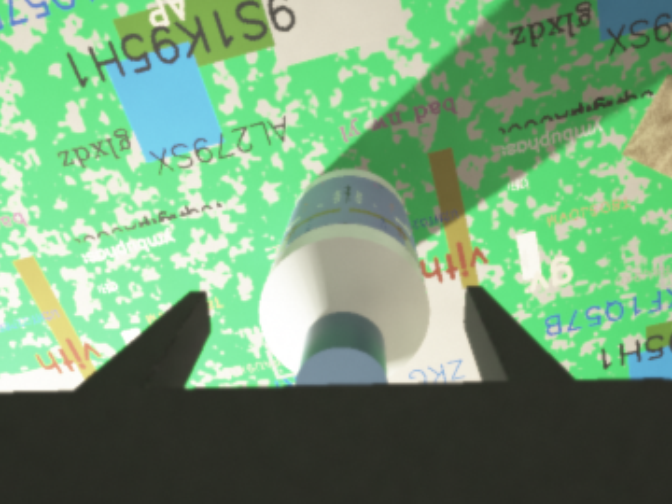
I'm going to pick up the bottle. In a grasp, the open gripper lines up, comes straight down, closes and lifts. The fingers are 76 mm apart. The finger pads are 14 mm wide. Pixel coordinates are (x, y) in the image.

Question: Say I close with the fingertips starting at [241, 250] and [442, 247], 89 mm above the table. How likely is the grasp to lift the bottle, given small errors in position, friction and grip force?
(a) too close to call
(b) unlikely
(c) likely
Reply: a
